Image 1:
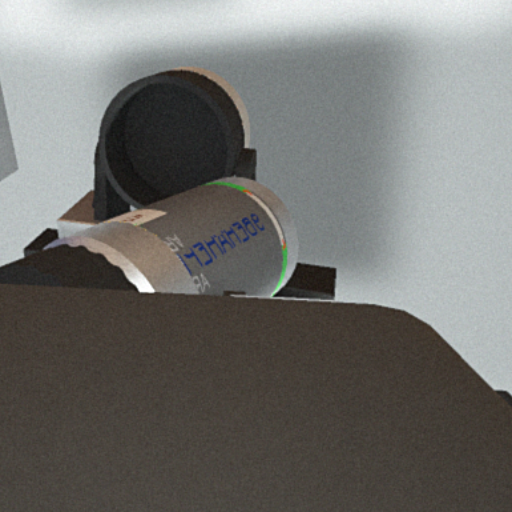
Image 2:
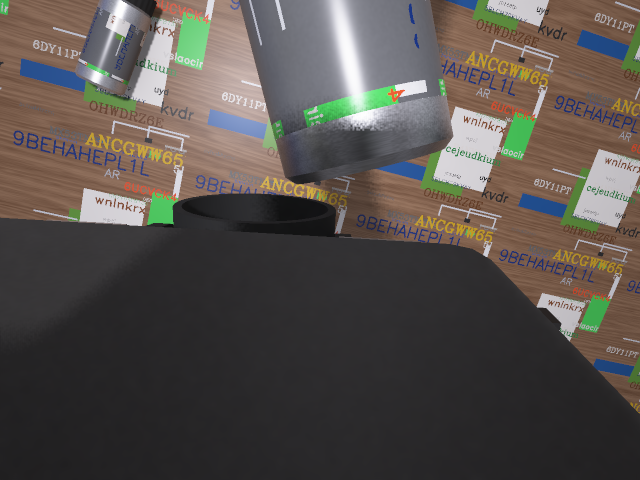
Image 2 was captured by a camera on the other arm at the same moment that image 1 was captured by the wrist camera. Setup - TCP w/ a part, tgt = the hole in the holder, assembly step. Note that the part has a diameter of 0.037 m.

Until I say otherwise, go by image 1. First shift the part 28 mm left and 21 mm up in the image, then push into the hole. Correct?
Not yet. Swing the part's back end 16.7° right and 3.3° down in the image, pivoting on its leading end. Then make that move, and guide it straight in.

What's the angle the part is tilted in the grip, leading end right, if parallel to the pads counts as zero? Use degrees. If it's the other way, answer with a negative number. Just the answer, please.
28.5

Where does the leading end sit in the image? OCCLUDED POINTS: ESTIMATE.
(241, 238)

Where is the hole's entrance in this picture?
(164, 151)

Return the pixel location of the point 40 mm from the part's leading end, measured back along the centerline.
(164, 284)

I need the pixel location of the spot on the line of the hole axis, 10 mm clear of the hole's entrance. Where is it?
(154, 159)

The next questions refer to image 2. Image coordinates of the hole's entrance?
(257, 205)

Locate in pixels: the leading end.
(368, 165)

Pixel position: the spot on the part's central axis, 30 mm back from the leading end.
(337, 22)

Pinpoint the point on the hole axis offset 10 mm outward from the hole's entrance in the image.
(257, 169)

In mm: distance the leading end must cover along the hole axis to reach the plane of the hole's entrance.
14 mm

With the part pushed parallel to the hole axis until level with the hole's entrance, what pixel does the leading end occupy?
(363, 227)

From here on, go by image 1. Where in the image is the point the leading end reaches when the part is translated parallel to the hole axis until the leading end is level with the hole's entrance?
(248, 222)

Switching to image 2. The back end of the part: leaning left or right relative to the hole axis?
left

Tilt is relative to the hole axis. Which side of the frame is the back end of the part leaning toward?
Left
